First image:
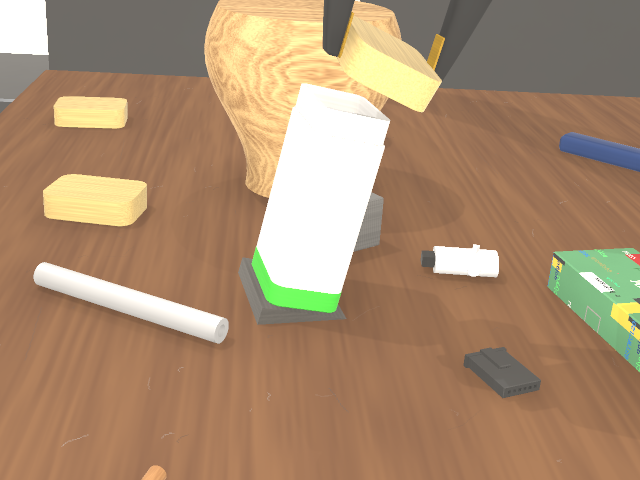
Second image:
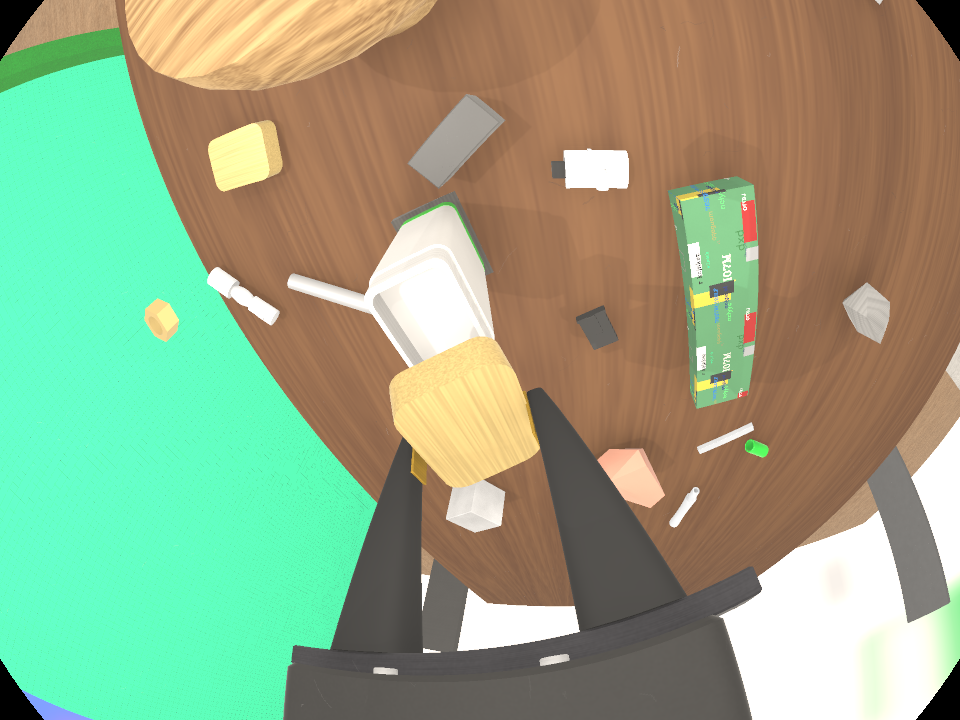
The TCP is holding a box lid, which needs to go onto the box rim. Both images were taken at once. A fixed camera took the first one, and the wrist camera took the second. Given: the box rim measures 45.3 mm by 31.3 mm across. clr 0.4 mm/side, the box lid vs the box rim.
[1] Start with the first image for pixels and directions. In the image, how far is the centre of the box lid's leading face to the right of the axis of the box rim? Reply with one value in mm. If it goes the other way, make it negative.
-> 9.3

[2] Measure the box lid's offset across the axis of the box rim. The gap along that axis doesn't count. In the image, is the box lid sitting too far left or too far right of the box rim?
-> Right

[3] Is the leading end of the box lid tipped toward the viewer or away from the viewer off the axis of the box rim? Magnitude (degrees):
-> Away, 3°

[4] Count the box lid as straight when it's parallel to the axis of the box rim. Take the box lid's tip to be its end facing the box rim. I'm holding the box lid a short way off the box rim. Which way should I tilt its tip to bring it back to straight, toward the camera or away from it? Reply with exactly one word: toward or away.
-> toward

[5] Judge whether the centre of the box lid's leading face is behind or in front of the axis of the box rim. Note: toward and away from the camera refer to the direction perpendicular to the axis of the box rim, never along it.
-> In front

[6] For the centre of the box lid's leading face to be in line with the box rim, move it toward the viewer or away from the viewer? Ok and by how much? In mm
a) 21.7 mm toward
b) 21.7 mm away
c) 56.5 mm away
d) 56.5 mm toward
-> b

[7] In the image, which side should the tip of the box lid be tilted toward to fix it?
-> Right

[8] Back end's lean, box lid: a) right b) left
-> a

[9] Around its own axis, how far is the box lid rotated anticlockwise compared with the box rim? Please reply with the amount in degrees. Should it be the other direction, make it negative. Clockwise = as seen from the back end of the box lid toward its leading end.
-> -4

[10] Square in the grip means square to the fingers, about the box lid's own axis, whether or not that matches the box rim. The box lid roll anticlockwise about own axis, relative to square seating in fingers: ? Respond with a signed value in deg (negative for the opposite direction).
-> -5
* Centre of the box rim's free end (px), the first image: (344, 101)
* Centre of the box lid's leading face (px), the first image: (374, 76)
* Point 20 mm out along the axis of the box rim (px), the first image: (356, 56)
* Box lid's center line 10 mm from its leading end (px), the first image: (387, 54)
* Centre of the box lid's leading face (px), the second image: (465, 406)
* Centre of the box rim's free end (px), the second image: (431, 328)
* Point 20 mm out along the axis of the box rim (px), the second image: (426, 363)
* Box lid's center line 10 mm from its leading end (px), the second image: (473, 427)
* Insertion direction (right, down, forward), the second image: [-0.05, -0.59, 0.81]
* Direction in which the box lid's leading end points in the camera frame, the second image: [-0.28, -0.59, 0.75]
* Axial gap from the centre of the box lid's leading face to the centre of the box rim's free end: 17.3 mm
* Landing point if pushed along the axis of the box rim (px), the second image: (464, 375)
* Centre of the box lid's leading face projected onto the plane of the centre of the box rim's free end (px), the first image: (362, 116)
